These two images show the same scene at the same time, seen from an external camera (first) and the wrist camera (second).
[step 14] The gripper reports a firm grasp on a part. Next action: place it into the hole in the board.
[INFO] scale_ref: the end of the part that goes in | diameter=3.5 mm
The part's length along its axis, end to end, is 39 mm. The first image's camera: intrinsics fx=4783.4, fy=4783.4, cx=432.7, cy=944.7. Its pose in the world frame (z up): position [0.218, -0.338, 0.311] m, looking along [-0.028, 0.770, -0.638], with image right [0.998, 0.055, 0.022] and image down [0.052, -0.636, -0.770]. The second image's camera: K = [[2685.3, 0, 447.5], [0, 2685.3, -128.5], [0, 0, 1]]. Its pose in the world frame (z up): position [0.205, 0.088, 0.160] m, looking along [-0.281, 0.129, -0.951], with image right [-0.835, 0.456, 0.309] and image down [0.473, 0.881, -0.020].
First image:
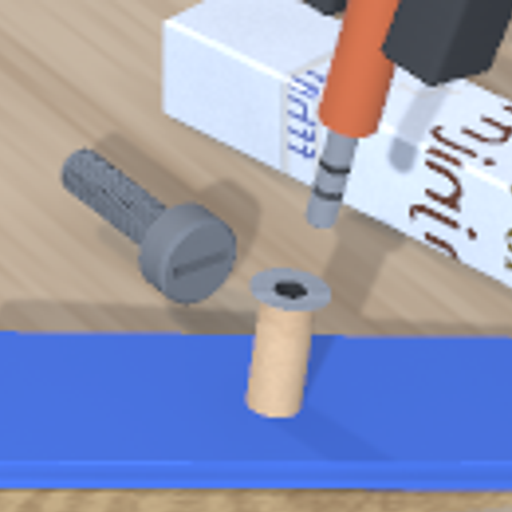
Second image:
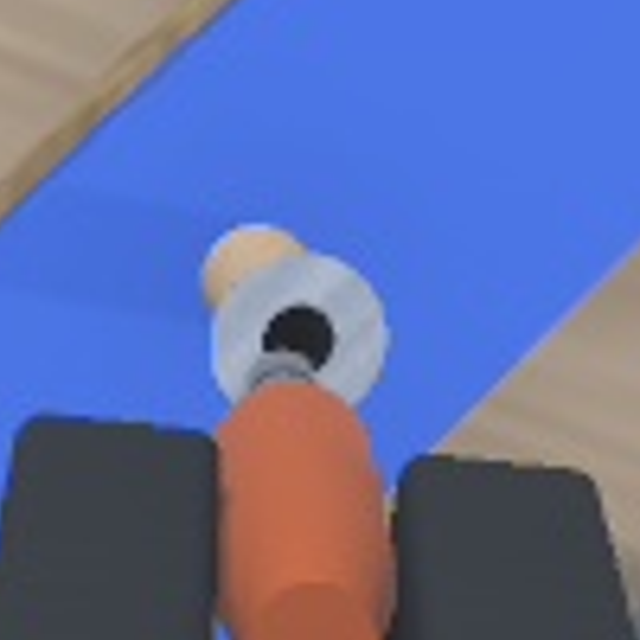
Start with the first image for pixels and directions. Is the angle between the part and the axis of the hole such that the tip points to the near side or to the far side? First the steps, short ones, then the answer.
If it were straight, the part would be seen about 61° from end-on
It's seen about 56° from end-on
Its tail end leans 61 - 56 = 5° to the near side, so its tip points to the far side
Answer: Far side
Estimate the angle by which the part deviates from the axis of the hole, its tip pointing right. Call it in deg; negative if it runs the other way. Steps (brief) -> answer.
Tip at [319, 222]
20 mm back along its center line: [361, 73]
If it were straight, that would be at [343, 62]
The difference has a component of 19.2 px right
At about 9.21 px/mm, that's 19.2 / 9.21 = 2.1 mm
Its tail end leans asin(2.1 / 20) = 6° that way, so its tip points left
Answer: -6
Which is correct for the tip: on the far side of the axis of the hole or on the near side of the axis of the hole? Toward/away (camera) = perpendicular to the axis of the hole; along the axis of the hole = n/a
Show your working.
The first image: tip at [319, 222], hole at [290, 289]
The second image: tip at [280, 383], hole at [298, 340]
Let g be the gap along the axis, d the offset away from the first image's camera, and s the offset to the right in the first image
s ≈ 2.1 mm
In the first image it looks 7.9 mm out along the axis: 0.86 g + 0.5 d = 7.9
In the second image it looks 1.2 mm out along the axis: 0.29 g + 0.95 d - 0.1 s = 1.2
Solving: g = 10.1 mm, d = -1.6 mm
Answer: Near side
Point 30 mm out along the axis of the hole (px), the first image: [325, 52]
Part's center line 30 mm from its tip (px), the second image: [303, 570]
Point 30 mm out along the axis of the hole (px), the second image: [417, 512]
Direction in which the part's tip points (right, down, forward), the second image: [-0.09, -0.04, 0.99]
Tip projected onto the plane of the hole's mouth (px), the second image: [250, 334]
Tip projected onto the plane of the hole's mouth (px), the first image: [307, 299]
